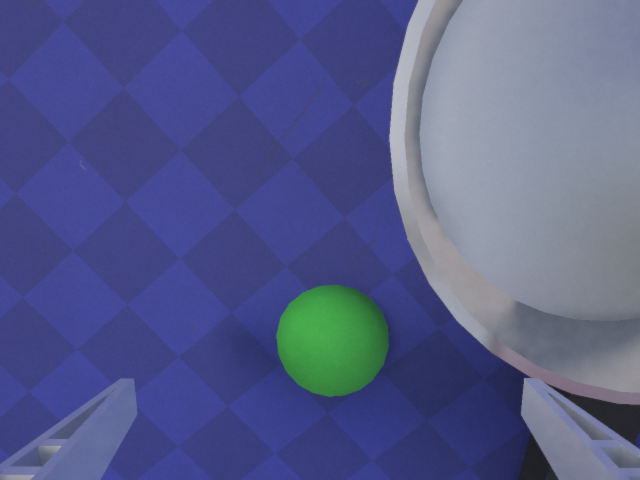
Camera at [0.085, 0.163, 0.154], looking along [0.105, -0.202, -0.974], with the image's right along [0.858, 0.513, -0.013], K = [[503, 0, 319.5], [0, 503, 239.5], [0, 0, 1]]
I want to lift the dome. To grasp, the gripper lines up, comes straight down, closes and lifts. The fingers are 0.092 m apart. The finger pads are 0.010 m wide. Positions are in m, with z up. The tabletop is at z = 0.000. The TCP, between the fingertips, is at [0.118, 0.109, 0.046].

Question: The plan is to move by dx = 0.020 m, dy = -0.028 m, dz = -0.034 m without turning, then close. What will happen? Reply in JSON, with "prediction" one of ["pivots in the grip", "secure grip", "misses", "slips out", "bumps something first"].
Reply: {"prediction": "misses"}
